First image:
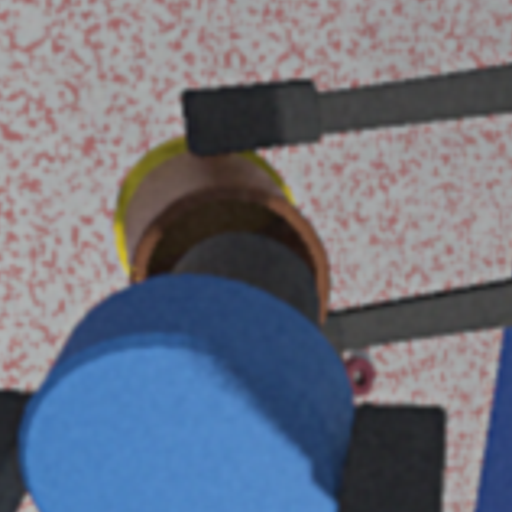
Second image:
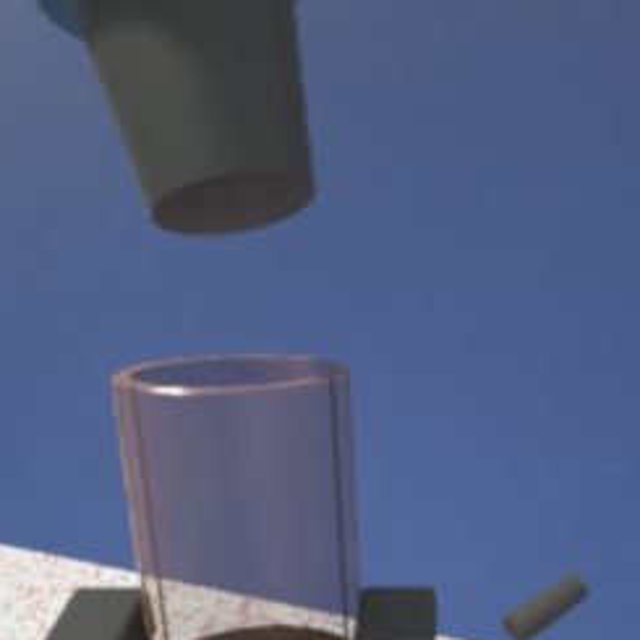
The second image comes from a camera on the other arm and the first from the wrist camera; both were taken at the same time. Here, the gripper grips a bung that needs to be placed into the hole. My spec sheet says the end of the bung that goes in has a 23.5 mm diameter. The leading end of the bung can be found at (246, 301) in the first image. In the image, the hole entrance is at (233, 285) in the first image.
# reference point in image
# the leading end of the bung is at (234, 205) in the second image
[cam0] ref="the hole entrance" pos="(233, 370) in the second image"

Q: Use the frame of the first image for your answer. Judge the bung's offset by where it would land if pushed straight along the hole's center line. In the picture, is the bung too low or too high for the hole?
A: It's too high in the picture.
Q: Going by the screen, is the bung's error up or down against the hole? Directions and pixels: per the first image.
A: The error is up on the screen.
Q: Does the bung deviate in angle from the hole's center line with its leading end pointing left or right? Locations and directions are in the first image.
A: right
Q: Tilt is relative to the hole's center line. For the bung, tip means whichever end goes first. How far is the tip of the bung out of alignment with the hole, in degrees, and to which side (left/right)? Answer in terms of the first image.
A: 16 degrees, right
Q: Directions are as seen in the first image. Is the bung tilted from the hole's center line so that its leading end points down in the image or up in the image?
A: up
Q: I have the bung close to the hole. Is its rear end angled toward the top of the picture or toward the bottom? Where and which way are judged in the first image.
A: Bottom
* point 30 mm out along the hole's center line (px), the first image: (257, 340)
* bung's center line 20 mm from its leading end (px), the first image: (217, 383)
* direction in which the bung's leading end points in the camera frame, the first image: [0.01, -0.56, 0.83]
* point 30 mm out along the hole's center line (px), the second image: (207, 93)
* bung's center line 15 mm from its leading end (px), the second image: (202, 71)
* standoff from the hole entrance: 19 mm
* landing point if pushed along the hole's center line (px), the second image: (249, 371)
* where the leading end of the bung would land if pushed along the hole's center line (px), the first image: (232, 271)
